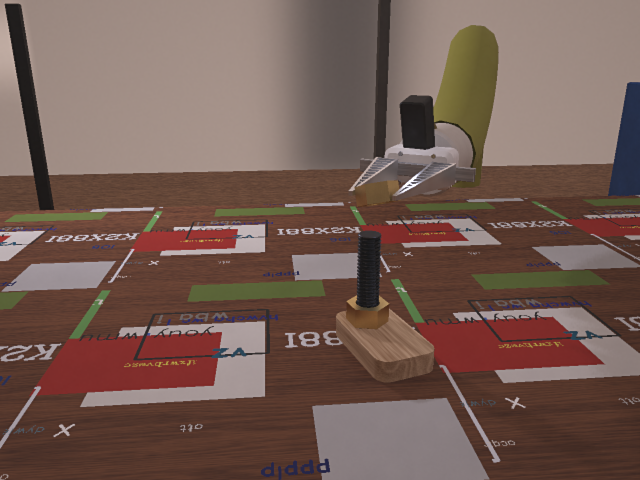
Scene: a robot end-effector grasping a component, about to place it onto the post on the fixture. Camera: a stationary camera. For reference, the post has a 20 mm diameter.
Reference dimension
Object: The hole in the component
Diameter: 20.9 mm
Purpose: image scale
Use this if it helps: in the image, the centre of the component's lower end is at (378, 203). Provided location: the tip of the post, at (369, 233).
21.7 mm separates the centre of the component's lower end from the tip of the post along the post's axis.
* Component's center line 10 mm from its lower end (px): (377, 192)
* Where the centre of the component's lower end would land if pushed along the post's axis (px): (378, 228)
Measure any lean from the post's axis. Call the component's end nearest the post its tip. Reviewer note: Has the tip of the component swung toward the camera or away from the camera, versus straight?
The tip has swung 17° toward the camera.
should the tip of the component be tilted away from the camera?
yes
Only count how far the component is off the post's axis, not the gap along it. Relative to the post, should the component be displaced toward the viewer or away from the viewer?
Toward the viewer
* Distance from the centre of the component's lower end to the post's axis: 17 mm
